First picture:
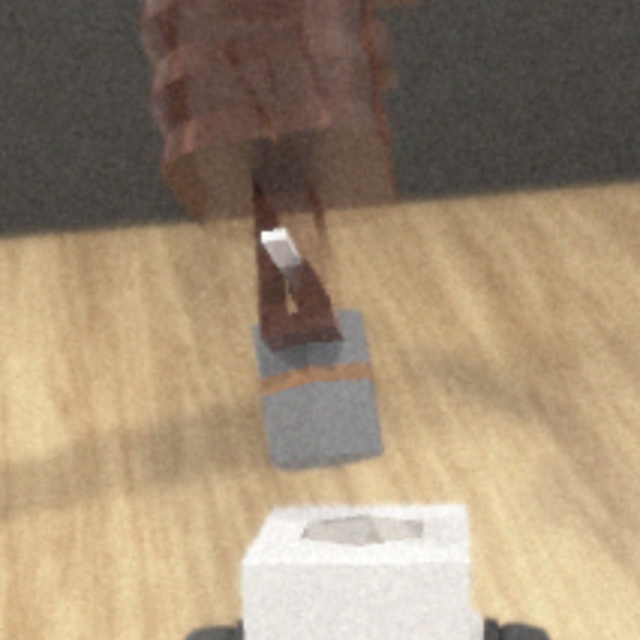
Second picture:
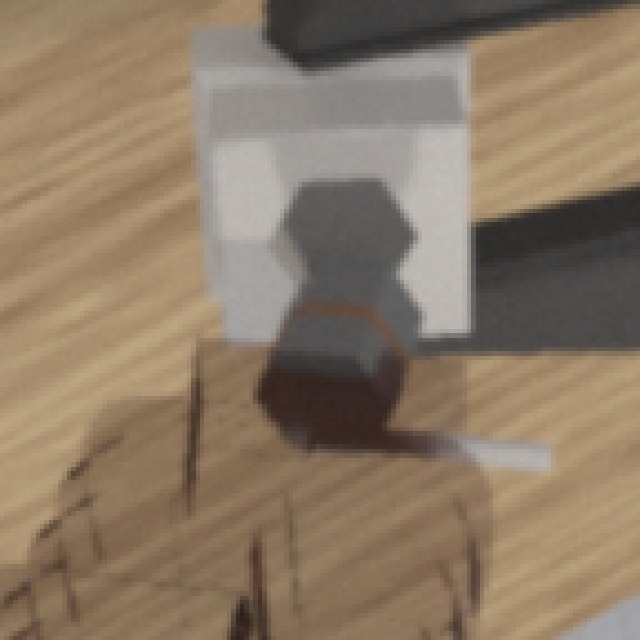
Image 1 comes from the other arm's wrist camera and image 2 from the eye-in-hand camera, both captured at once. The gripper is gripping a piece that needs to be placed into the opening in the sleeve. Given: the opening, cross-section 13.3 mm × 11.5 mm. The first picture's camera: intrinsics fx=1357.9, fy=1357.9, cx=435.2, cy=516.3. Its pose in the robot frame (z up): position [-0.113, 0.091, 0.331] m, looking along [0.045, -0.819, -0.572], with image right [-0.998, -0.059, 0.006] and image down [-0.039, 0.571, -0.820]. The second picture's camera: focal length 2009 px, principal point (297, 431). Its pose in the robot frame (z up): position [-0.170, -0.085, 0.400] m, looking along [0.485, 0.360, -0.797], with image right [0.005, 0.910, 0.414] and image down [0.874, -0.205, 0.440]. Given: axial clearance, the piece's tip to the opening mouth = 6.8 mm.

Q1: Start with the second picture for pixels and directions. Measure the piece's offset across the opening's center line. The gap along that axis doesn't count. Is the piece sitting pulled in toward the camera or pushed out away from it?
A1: Pushed out away from the camera, 3.0 mm.
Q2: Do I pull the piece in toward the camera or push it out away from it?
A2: Pull it in toward the camera, 3.0 mm.
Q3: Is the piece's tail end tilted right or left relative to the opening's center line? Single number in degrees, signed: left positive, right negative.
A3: 17
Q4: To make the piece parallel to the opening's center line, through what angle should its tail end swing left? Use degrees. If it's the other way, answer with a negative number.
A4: -17
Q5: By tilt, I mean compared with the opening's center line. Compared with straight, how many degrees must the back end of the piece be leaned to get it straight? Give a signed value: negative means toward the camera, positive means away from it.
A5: -7°
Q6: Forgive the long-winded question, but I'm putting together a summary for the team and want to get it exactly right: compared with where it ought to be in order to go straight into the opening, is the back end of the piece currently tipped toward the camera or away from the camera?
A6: Away
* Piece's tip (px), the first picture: (330, 462)
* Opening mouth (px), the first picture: (363, 529)
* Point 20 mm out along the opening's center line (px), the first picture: (357, 320)
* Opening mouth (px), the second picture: (343, 240)
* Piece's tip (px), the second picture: (357, 306)
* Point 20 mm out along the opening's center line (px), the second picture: (359, 351)
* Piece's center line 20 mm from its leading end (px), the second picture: (305, 457)
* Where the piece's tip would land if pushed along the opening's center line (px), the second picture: (352, 269)
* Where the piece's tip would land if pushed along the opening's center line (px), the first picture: (332, 531)
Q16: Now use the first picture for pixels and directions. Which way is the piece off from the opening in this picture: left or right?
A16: left
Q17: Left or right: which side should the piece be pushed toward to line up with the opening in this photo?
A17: right
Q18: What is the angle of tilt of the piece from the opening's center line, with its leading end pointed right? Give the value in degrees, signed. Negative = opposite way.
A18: 7
